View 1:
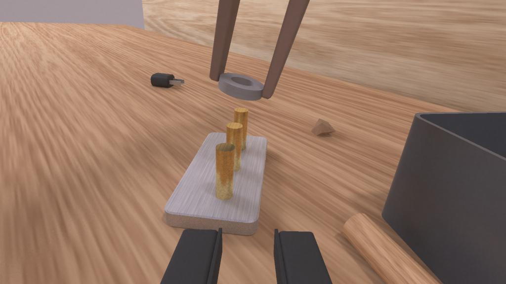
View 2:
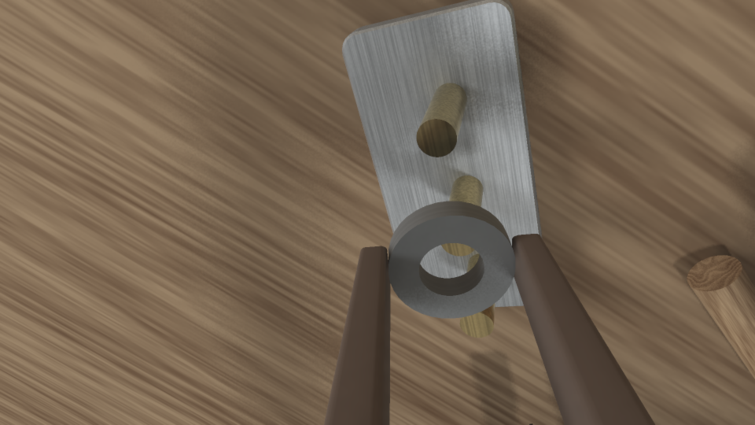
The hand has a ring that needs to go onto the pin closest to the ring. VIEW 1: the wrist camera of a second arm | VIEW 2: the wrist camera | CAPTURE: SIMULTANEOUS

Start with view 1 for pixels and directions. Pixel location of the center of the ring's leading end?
[239, 91]
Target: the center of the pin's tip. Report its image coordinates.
[234, 125]
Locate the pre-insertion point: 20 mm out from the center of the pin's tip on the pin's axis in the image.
[235, 97]
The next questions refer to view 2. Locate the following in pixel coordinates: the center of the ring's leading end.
[448, 253]
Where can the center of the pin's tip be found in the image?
[458, 241]
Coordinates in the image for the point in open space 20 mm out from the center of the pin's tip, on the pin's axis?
[451, 281]
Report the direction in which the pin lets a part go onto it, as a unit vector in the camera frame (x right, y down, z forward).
[0.23, -0.50, 0.83]
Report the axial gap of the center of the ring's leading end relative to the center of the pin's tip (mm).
22 mm
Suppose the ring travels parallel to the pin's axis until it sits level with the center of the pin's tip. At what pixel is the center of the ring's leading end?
[456, 211]
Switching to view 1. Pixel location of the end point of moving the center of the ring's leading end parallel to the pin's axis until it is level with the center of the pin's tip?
[238, 120]
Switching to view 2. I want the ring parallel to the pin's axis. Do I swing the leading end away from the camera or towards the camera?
Towards
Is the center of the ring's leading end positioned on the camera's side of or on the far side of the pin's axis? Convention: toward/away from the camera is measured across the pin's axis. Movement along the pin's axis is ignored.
Camera's side
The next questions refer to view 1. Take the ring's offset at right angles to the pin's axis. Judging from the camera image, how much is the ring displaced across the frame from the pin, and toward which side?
3 mm toward the right
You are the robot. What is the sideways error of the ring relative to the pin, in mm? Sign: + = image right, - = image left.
+3 mm
